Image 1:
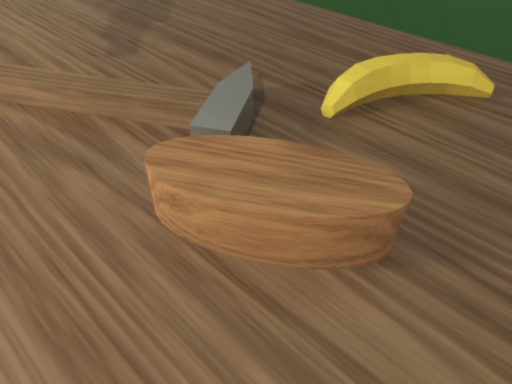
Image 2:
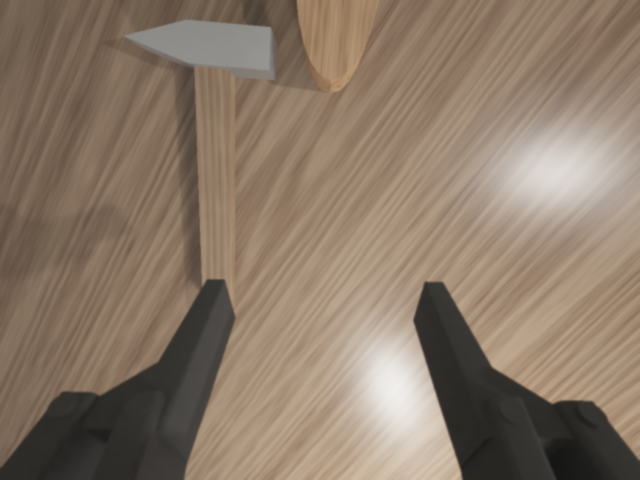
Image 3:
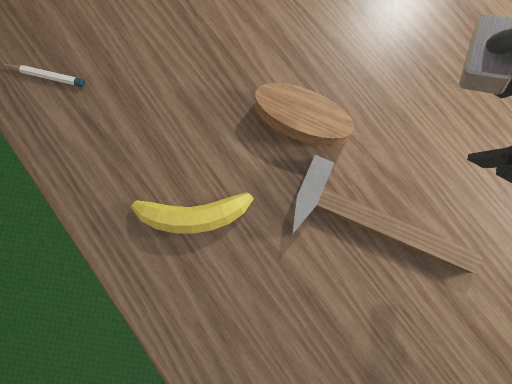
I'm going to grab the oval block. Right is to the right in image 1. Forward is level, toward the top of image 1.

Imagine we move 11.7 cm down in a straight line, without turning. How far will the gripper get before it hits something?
All the way
